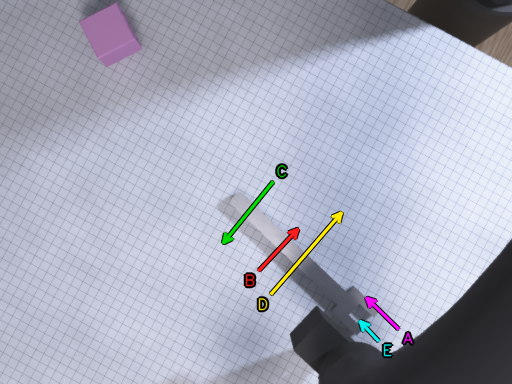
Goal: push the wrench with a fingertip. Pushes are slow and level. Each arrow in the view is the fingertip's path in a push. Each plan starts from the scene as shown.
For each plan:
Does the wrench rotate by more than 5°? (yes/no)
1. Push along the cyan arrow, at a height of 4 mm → no
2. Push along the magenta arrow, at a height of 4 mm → no
